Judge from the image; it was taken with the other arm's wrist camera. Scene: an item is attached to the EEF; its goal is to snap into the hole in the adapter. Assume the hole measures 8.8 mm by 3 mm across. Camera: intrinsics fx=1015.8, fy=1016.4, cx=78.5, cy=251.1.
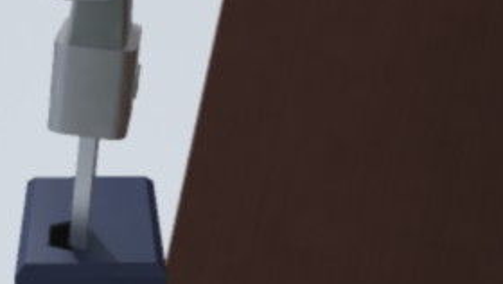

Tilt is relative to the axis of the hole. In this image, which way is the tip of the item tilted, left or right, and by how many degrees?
Left, 6 degrees
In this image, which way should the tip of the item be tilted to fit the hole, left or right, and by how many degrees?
Right, 6 degrees
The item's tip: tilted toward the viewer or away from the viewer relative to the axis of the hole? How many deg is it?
0°
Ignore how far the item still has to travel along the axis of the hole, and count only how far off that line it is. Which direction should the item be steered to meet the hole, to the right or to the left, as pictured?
It should be steered to the left.
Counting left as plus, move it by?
2.2 mm
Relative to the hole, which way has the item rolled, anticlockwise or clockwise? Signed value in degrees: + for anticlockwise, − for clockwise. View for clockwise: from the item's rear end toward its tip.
-6
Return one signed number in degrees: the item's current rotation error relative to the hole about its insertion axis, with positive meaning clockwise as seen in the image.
6
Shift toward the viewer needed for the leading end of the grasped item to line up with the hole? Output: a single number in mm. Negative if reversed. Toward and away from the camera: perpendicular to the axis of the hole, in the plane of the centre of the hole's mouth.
-1.4
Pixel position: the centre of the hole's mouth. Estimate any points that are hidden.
[61, 235]
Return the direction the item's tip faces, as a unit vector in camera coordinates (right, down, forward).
[-0.09, 0.89, 0.45]
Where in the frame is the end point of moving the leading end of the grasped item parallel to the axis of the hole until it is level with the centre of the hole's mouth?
[79, 239]
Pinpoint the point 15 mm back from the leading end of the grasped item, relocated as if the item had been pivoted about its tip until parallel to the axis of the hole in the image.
[78, 127]
